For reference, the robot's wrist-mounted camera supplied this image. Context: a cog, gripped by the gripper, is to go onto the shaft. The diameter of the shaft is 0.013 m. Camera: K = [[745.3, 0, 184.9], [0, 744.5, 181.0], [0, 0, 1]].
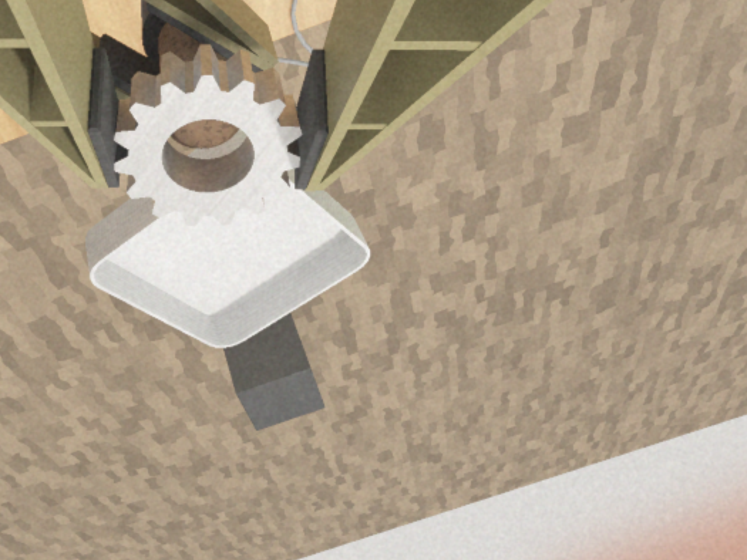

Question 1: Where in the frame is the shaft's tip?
(203, 121)
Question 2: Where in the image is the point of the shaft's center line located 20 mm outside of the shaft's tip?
(214, 207)
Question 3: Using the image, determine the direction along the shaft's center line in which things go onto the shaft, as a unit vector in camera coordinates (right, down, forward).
[-0.06, -0.65, 0.76]
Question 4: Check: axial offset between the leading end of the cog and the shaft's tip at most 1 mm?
yes
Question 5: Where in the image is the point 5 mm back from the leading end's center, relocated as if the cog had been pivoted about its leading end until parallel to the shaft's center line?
(208, 143)
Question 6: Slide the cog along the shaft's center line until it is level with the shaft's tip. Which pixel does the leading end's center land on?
(205, 121)
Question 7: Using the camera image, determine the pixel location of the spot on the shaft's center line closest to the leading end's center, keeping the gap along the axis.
(204, 124)
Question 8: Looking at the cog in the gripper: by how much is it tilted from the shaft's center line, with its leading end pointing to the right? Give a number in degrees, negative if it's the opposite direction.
3
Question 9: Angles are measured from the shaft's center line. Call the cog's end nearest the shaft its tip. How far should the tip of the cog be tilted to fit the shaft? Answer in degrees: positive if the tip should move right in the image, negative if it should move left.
-3°
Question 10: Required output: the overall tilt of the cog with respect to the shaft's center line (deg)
3
